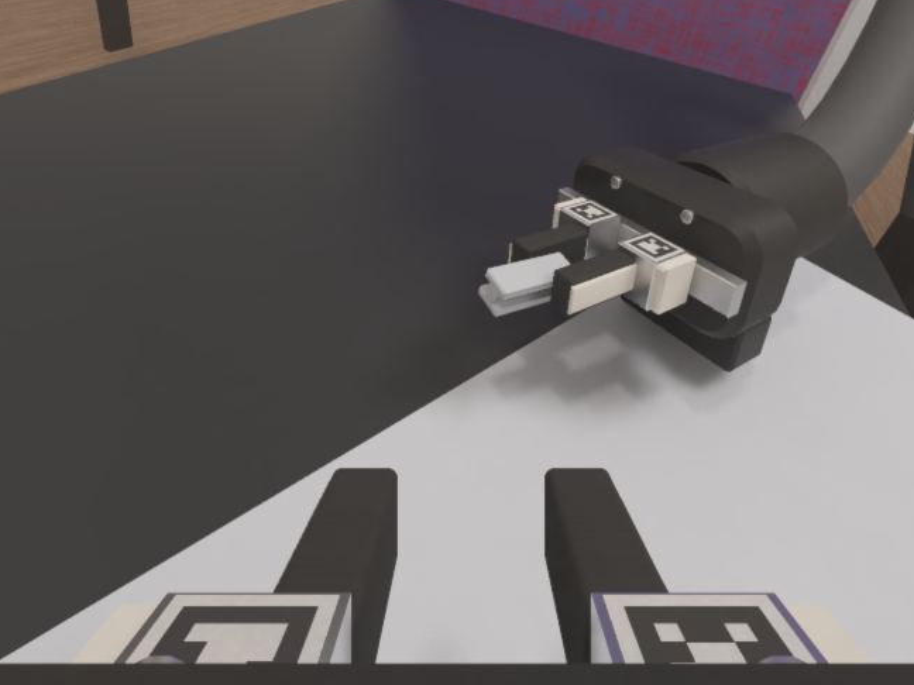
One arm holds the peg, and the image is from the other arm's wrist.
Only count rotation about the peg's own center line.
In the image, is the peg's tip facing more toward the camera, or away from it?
Toward

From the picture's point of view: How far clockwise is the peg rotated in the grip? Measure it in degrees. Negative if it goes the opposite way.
17

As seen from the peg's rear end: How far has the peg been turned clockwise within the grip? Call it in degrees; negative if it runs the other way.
-17

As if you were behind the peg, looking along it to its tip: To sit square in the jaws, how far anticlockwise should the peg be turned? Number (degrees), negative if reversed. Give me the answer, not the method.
-17
